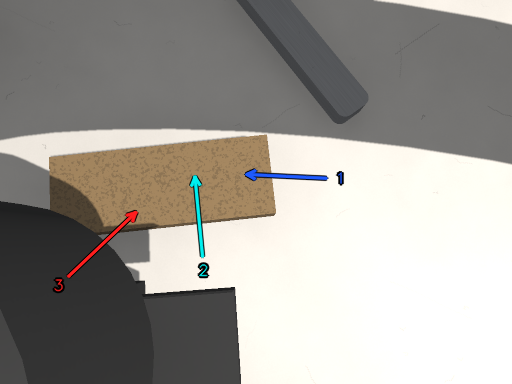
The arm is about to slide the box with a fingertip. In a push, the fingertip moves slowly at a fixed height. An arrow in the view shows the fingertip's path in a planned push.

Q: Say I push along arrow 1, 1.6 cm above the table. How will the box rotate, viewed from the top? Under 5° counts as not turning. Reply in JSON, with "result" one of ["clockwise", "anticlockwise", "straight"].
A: {"result": "straight"}
